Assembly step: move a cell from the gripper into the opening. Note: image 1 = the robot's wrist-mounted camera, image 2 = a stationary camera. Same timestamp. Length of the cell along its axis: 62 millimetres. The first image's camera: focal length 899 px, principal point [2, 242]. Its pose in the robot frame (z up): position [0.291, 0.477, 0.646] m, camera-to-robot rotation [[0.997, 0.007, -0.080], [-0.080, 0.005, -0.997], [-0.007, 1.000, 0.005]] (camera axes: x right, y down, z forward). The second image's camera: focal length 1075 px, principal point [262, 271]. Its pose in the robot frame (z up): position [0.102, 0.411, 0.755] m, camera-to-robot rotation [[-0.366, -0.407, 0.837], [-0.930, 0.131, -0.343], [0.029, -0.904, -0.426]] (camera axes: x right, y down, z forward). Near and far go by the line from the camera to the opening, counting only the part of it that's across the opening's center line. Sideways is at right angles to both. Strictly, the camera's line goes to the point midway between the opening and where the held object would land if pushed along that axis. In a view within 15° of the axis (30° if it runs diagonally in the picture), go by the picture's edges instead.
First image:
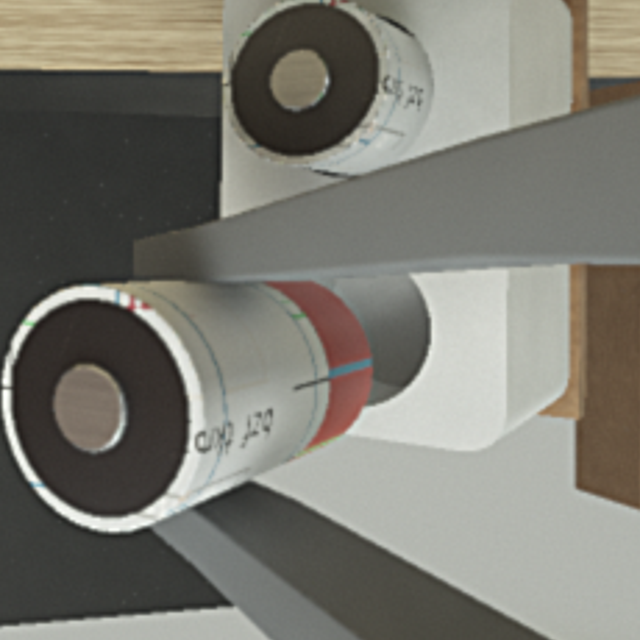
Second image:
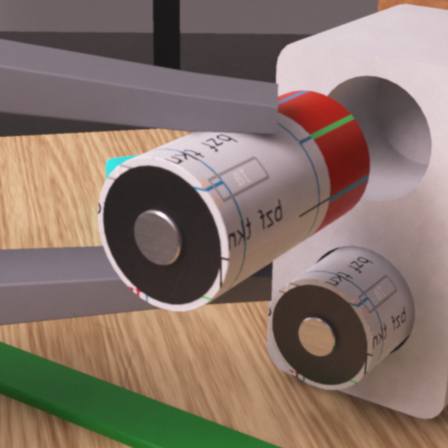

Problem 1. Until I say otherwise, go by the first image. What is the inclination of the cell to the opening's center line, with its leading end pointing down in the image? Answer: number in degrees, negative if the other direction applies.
0

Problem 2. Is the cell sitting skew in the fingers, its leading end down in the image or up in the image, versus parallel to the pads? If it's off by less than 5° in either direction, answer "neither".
neither

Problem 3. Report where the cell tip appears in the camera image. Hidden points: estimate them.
[282, 362]

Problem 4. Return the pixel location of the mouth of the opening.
[345, 326]

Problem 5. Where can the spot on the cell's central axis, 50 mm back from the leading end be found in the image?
[136, 396]

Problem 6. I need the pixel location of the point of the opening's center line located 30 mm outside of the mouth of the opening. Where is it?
[286, 337]

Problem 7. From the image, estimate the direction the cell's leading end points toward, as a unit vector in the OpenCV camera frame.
[0.66, 0.00, 0.75]

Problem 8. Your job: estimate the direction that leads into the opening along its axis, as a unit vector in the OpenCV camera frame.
[0.66, 0.00, 0.75]

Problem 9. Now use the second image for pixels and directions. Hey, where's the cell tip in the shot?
[310, 156]

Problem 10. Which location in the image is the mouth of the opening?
[372, 139]

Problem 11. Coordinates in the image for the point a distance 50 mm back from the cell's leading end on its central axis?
[191, 219]

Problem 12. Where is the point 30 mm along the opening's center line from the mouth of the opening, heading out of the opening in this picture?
[317, 170]

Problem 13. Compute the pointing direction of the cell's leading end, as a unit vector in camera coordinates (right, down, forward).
[0.53, -0.35, 0.77]

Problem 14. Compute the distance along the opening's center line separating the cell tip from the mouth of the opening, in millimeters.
32.9 mm

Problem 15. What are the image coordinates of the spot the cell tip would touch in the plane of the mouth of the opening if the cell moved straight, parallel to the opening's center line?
[371, 123]

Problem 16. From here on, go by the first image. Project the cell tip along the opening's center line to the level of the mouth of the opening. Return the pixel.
[347, 346]

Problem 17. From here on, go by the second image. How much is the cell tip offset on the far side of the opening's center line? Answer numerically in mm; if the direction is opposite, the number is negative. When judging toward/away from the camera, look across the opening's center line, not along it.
-2.1
